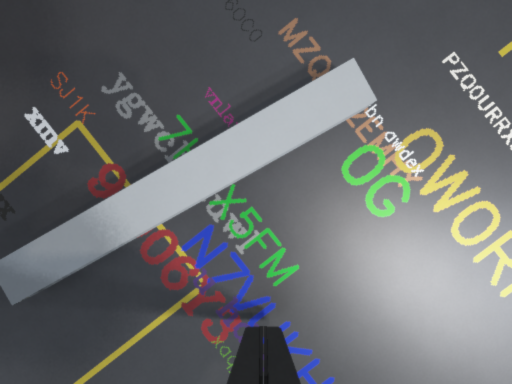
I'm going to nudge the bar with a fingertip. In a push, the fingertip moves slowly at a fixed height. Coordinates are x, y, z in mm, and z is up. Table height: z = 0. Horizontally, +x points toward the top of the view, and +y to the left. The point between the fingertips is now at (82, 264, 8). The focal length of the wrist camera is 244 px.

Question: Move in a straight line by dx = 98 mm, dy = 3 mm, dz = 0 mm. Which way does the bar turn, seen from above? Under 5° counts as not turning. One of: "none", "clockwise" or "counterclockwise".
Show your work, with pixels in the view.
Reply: The push goes from (263, 330) to (257, 105).
In the view, it goes mostly up.
The center of mass is at (182, 185).
The push's line passes right of the center of mass.
Pushing up, right of the center of mass, turns it counterclockwise.
Answer: counterclockwise
